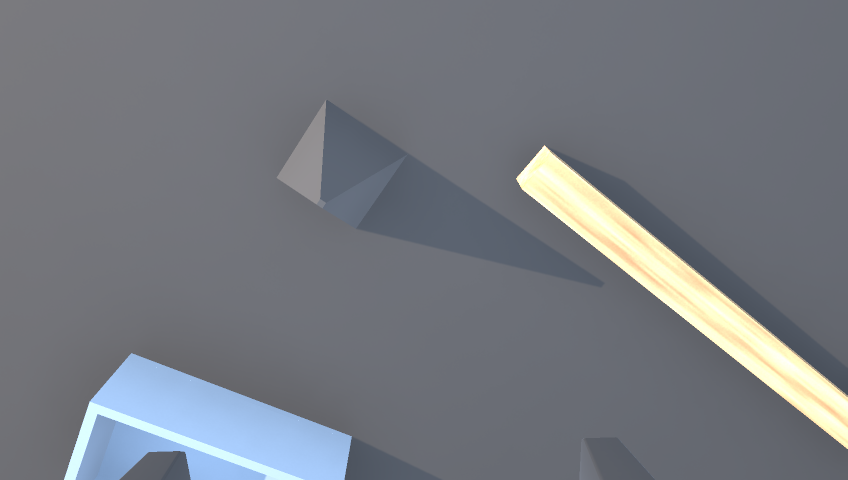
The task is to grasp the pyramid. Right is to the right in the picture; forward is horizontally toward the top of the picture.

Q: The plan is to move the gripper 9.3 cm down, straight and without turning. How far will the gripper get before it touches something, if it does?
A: All the way

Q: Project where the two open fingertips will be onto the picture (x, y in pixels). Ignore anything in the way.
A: (292, 271) and (511, 263)
